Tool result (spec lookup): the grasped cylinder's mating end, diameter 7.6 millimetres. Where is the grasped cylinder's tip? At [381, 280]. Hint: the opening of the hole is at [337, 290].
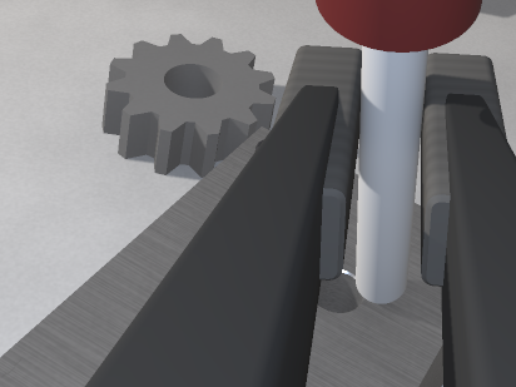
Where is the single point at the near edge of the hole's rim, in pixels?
[331, 310]
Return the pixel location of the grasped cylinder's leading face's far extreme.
[386, 257]
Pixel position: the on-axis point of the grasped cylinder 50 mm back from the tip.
[395, 41]
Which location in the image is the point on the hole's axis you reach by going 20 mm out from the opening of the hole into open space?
[364, 186]
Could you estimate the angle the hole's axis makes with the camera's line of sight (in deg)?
44°
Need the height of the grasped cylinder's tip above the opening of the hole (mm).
2 mm
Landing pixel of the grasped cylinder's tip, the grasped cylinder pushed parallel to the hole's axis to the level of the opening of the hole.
[378, 292]
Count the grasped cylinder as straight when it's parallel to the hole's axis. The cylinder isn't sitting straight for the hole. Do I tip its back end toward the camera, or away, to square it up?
Away
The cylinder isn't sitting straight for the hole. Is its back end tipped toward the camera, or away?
Toward
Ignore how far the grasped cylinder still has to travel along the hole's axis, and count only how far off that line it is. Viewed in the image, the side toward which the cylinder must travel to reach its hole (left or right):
Left
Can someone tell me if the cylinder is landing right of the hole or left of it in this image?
It's landing right of it.
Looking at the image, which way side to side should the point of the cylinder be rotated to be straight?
Left
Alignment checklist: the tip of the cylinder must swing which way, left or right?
left
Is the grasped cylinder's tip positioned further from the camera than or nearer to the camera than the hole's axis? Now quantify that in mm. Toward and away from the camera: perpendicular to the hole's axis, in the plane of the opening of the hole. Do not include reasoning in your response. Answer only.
Further, 2 mm
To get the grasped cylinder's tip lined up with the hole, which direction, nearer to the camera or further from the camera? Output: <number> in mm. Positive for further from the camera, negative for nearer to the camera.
-2
